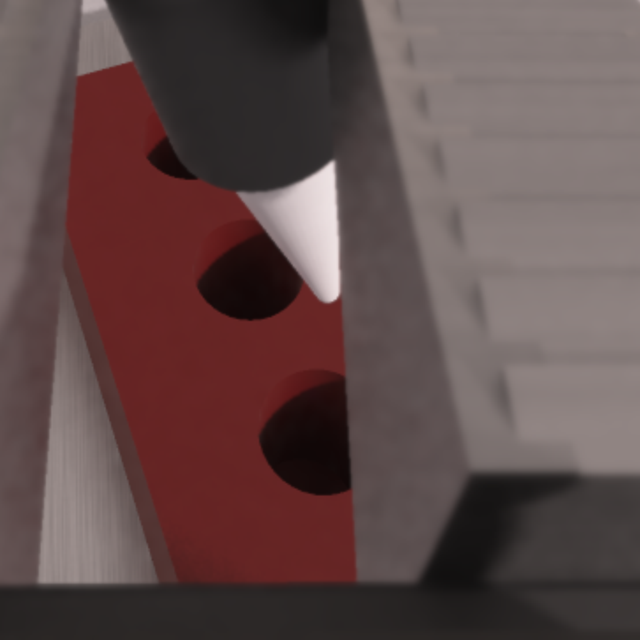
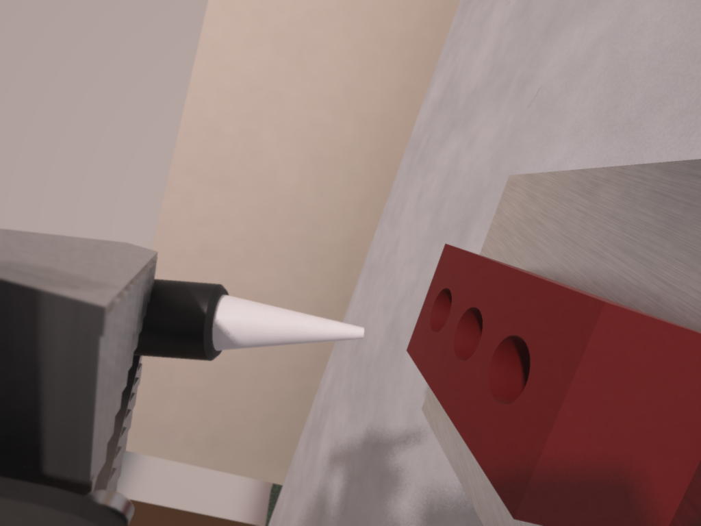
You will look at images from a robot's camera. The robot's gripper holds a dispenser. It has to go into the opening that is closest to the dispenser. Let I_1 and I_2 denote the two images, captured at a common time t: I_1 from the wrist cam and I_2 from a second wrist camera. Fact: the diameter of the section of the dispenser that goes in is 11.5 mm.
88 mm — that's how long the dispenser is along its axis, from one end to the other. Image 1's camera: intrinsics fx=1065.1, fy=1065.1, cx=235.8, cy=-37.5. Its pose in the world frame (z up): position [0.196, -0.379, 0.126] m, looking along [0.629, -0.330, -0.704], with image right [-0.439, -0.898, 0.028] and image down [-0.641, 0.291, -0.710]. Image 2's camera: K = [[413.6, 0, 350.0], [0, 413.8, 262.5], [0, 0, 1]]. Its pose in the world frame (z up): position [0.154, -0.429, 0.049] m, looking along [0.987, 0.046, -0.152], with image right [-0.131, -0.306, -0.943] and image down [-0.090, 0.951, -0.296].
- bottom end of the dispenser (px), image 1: x=327, y=291
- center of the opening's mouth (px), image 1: x=319, y=429
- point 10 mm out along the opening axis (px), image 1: x=327, y=394
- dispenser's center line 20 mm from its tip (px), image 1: x=289, y=180
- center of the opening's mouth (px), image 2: x=507, y=369
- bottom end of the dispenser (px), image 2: x=363, y=333
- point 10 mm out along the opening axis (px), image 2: x=466, y=357
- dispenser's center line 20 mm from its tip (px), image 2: x=267, y=325
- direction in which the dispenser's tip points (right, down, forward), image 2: [1.00, 0.08, 0.03]
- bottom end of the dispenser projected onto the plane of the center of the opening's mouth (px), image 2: x=502, y=373
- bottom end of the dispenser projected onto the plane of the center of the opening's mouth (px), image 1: x=303, y=425

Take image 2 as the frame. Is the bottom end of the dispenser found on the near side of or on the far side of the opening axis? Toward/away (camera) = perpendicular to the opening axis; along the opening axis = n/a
far side

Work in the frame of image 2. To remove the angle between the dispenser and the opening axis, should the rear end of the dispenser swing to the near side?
yes

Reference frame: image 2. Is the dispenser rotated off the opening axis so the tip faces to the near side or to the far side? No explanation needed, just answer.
near side

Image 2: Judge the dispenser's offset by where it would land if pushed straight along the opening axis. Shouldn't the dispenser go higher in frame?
Yes

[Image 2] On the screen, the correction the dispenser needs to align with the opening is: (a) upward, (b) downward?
(a) upward

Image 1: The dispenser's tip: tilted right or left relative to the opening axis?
right

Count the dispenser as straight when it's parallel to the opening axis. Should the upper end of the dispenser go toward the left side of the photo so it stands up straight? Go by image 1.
No
